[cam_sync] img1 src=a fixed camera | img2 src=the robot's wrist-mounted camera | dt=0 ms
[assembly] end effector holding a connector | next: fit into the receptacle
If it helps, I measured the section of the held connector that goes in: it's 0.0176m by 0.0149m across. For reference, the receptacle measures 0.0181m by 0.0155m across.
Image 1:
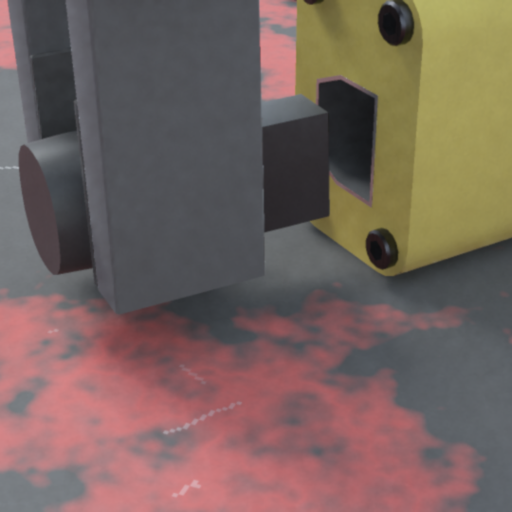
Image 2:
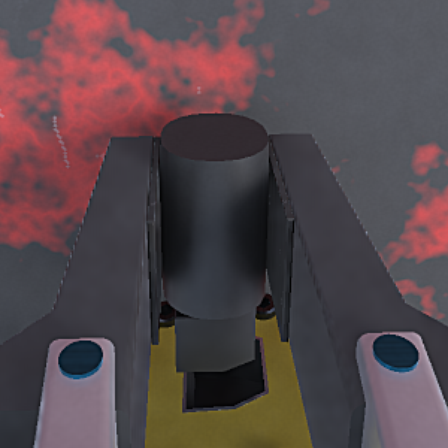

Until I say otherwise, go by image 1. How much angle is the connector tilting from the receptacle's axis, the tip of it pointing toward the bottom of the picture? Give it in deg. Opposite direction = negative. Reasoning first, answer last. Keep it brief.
Tip at [307, 148]
30 mm back along its center line: [131, 188]
If it were straight, that would be at [139, 191]
The difference has a component of 4.9 px toward the top of the picture
At about 6.68 px/mm, that's 4.9 / 6.68 = 0.7 mm
Its tail end leans asin(0.7 / 30) = 1° that way, so its tip points toward the bottom of the picture
So: 1

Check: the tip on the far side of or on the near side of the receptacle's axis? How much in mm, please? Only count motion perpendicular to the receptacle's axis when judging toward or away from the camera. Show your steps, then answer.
Image 1: tip at [307, 148], receptacle at [344, 134]
Image 2: tip at [213, 336], receptacle at [224, 367]
Let g be the gap along the axis, d the offset away from image 1's camera, and s the offset downward in image 1
s ≈ 0.7 mm
In image 1 it looks 6.2 mm out along the axis: 0.84 g + 0.54 d = 6.2
In image 2 it looks -1.4 mm across the axis (right is positive): 0.91 d - 0.42 s = -1.4
Solving: g = 8.2 mm, d = -1.2 mm
So: Near side, 1.2 mm

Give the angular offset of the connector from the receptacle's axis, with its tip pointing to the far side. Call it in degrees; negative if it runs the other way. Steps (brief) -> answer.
If it were straight, the connector would be seen about 59° from end-on
It's seen about 65° from end-on
Its tail end leans 65 - 59 = 6° to the far side, so its tip points to the near side
So: -6

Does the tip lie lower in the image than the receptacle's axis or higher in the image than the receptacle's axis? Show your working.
Tip at [307, 148], receptacle at [344, 134]
Gap along the axis ≈ 8.1 mm
Pushed straight in, it lands at [349, 137]
Its miss has a component of 4.3 px toward the bottom of the picture
Scale that way ≈ 6.15 px/mm
Offset = 4.3 / 6.15 = 0.7 mm
So: Lower

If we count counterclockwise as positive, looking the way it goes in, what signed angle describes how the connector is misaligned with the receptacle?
2°

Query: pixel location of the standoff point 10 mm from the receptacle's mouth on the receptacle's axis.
[293, 147]

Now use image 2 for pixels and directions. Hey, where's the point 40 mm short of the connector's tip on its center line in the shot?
[214, 158]

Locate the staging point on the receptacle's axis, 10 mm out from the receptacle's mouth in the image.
[219, 329]

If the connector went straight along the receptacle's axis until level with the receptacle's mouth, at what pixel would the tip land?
[217, 367]

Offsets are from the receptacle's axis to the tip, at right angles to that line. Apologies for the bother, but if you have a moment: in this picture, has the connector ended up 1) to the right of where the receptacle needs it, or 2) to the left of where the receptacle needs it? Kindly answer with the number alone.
2

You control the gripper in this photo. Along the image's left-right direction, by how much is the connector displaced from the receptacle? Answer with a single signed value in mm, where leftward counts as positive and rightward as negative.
+1.4 mm
